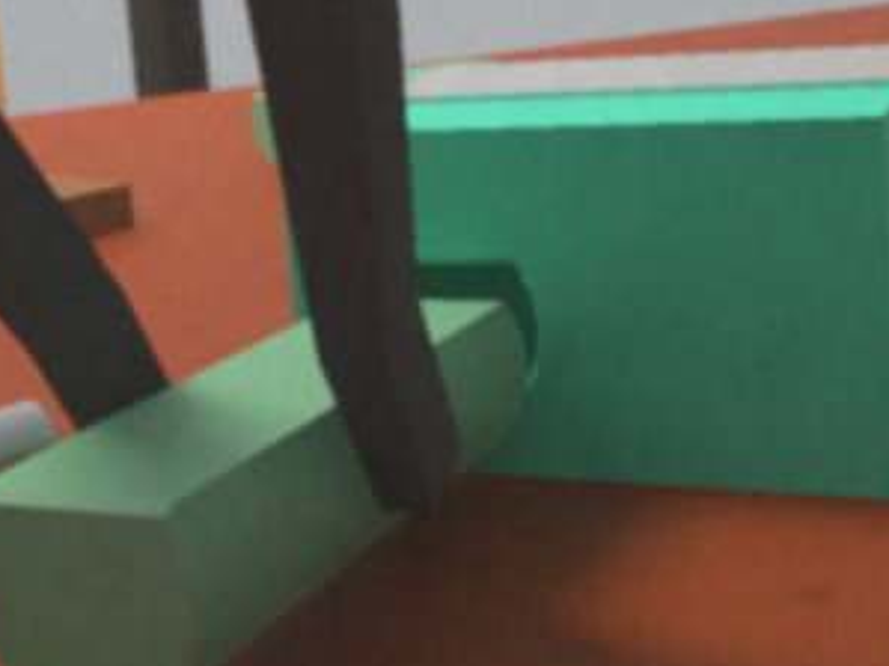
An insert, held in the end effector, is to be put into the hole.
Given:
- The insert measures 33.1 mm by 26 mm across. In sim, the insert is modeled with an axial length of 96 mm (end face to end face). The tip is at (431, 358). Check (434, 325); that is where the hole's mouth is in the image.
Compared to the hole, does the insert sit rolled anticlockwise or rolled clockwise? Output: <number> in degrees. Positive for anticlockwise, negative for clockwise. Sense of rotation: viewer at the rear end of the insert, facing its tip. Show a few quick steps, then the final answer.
Across its tip, its midline runs from (424, 284) to (438, 431)
Matched to the hole, that would run from (425, 284) to (437, 431)
So it's rolled about 0°
=> 0

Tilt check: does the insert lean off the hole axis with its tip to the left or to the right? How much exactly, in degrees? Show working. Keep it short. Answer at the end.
Tip at (431, 358)
50 mm back along its center line: (276, 455)
If it were straight, that would be at (279, 462)
The difference has a component of 2.7 px to the left
At about 6.77 px/mm, that's 2.7 / 6.77 = 0.4 mm
Its rear end leans asin(0.4 / 50) = 0° that way
=> 0°

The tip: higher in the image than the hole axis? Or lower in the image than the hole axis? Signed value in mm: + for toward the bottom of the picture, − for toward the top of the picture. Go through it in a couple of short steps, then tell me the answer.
Tip at (431, 358), hole at (434, 325)
Gap along the axis ≈ 2.1 mm
Pushed straight in, it lands at (436, 354)
Its miss has a component of 29.0 px toward the bottom of the picture
Scale that way ≈ 6.13 px/mm
Offset = 29.0 / 6.13 = 4.7 mm
=> +4.7

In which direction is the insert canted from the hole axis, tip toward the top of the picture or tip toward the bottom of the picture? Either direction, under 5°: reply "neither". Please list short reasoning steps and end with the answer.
Tip at (431, 358)
50 mm back along its center line: (276, 455)
If it were straight, that would be at (279, 462)
The difference has a component of 6.9 px toward the top of the picture
At about 7.28 px/mm, that's 6.9 / 7.28 = 0.9 mm
Its rear end leans asin(0.9 / 50) = 1° that way, so its tip points toward the bottom of the picture
=> neither
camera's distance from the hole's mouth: 28.2 cm
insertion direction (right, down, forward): [0.44, -0.12, 0.89]
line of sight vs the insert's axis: 29°
